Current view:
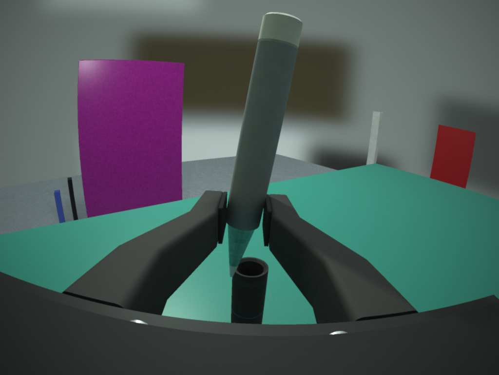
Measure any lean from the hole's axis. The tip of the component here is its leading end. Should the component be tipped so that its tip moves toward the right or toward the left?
Its tip should move toward the right.
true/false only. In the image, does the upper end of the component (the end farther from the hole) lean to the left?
false
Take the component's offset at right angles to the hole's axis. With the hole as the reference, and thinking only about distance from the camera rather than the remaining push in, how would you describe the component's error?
Closer to the camera than the target
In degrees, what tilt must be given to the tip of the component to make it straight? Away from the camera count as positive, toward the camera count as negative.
-3°
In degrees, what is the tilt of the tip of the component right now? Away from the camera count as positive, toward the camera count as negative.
+3°
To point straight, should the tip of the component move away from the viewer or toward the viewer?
toward
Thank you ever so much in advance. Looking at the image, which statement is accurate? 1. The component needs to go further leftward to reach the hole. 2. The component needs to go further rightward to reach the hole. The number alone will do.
2
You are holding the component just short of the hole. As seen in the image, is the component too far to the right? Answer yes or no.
No
